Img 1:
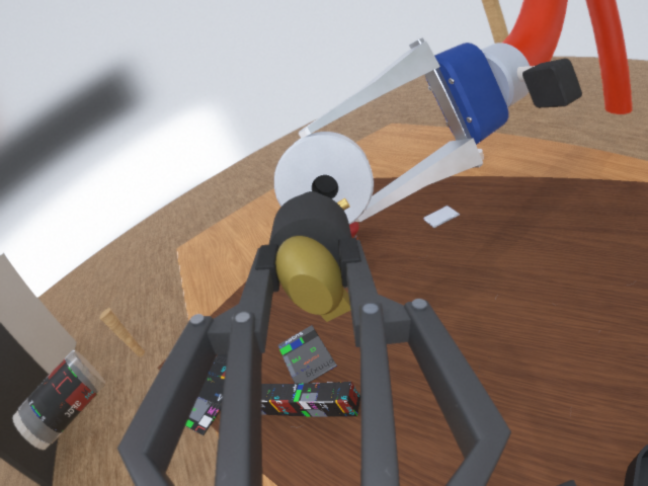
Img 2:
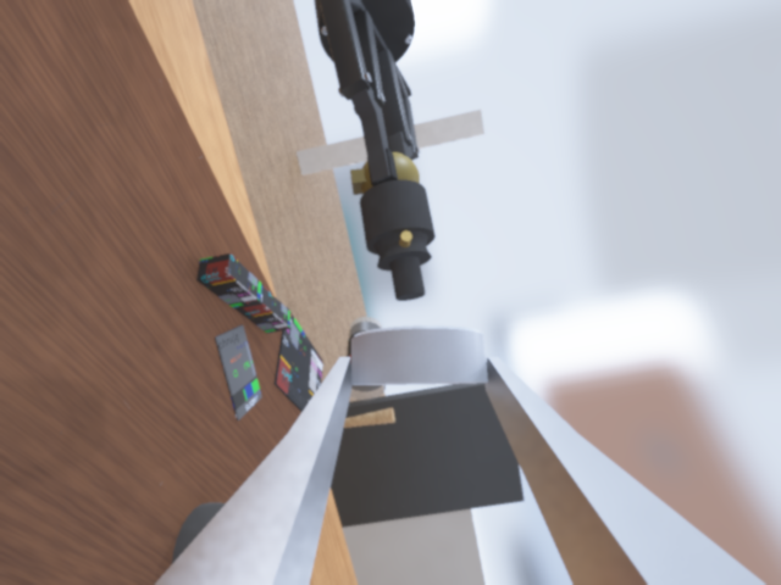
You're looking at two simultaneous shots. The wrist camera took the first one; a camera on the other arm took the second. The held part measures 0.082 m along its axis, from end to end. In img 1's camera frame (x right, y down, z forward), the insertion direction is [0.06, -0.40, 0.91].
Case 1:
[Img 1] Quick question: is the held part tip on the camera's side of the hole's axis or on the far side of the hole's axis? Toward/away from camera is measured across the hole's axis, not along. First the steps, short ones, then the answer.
Img 1: leading end at (311,203), hole at (324,188)
Img 2: leading end at (410,297), hole at (412,336)
Let g be the gap along the axis, d the offset away from img 1's camera, and s the offset to the right in img 1
s ≈ -5.3 mm
In img 1 it looks 10.4 mm out along the axis: 0.26 g + 0.96 d + 0.04 s = 10.4
In img 2 it looks 20.1 mm out along the axis: 0.99 g - 0.09 d + 0.11 s = 20.1
Solving: g = 21.4 mm, d = 5.3 mm
=> far side
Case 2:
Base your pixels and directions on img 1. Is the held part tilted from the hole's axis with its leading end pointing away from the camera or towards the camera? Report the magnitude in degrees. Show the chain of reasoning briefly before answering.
If it were straight, the held part would be seen about 18° from end-on
It's seen about 24° from end-on
Its tail end leans 24 - 18 = 6° away from the camera, so its leading end points towards the camera
=> 6 deg towards
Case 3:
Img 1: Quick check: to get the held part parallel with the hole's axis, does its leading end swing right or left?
right
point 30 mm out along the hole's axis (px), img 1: (321,202)
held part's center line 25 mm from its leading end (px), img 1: (311,223)
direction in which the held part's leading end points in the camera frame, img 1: [-0.03, -0.51, 0.86]
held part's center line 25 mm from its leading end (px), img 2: (402,252)
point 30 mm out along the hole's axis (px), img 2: (410,276)
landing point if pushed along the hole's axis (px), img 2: (412,338)
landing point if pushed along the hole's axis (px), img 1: (314,193)
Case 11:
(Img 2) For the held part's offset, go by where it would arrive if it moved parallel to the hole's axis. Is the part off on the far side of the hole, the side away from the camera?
Yes
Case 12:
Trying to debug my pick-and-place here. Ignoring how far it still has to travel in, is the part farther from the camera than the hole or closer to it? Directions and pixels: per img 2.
Farther
